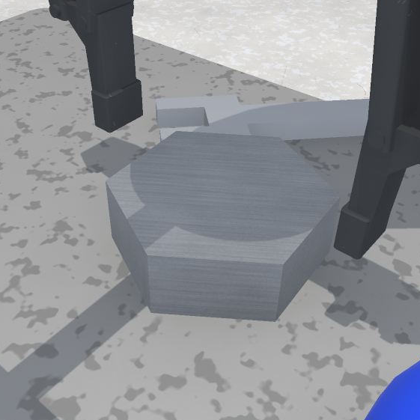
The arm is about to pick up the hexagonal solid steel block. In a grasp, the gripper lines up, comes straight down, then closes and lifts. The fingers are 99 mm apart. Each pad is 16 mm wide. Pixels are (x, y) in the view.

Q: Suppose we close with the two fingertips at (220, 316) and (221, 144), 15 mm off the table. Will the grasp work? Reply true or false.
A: true
